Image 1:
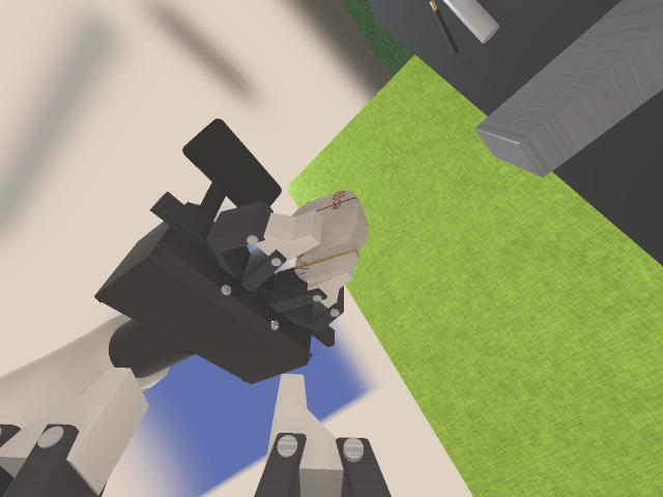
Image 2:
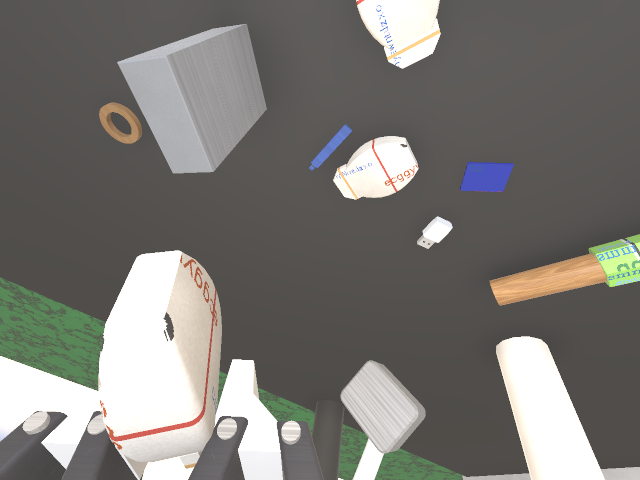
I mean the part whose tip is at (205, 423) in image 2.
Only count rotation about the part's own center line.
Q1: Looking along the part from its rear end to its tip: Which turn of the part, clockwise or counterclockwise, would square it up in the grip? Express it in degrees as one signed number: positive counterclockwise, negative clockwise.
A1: -14
